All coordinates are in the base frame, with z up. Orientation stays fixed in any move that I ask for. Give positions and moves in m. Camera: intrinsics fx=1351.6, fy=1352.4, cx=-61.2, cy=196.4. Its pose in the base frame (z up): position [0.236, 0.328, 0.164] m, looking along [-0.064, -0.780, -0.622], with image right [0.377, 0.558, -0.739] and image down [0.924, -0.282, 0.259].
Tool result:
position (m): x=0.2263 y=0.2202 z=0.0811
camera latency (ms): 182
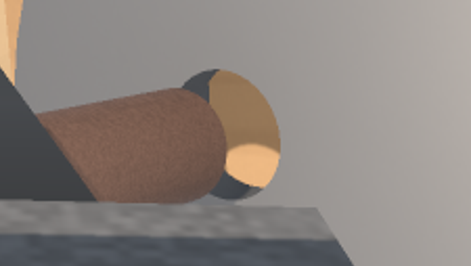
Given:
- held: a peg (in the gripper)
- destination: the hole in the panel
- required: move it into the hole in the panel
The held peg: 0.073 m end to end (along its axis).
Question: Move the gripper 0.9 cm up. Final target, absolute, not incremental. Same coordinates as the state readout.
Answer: x=0.2263 y=0.2202 z=0.0901

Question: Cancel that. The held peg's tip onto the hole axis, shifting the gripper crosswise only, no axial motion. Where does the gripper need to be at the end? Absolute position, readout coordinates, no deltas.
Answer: x=0.2272 y=0.2216 z=0.0811
